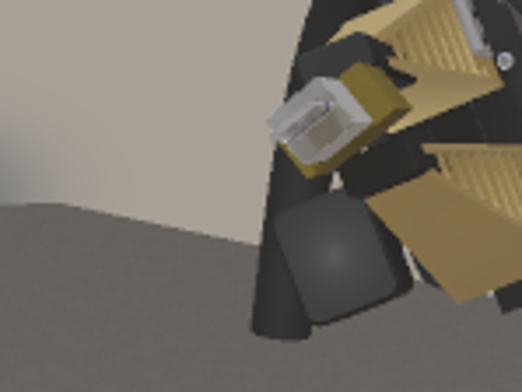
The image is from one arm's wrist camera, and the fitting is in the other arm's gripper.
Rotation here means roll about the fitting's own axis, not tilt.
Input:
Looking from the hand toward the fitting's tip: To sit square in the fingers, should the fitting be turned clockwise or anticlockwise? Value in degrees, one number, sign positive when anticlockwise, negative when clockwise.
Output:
17
